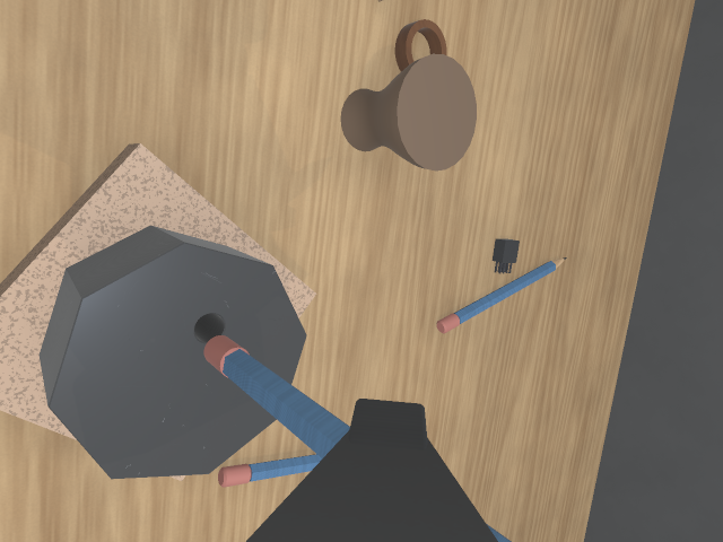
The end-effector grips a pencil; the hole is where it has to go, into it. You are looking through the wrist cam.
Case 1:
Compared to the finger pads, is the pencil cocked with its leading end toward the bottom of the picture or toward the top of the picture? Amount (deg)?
0°
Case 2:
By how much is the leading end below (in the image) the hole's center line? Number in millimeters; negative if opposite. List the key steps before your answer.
Leading end at (217, 348), hole at (210, 328)
Gap along the axis ≈ 7.4 mm
Pushed straight in, it lands at (208, 340)
Its miss has a component of 11.6 px toward the bottom of the picture
Scale that way ≈ 3.15 px/mm
Offset = 11.6 / 3.15 = 3.7 mm
=> 3.7
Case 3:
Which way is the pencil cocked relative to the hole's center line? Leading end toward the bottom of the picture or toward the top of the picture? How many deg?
1° down
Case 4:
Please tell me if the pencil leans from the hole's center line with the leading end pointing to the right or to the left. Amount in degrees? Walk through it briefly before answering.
Leading end at (217, 348)
50 mm back along its center line: (311, 422)
If it were straight, that would be at (304, 428)
The difference has a component of 8.3 px to the right
At about 4.56 px/mm, that's 8.3 / 4.56 = 1.8 mm
Its back end leans asin(1.8 / 50) = 2° that way, so its leading end points to the left
=> 2° left
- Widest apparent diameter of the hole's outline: 32 px
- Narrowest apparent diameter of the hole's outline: 27 px
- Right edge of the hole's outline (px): (224, 325)
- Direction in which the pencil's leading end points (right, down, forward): [-0.62, -0.17, 0.76]
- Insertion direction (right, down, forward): [-0.59, -0.19, 0.78]
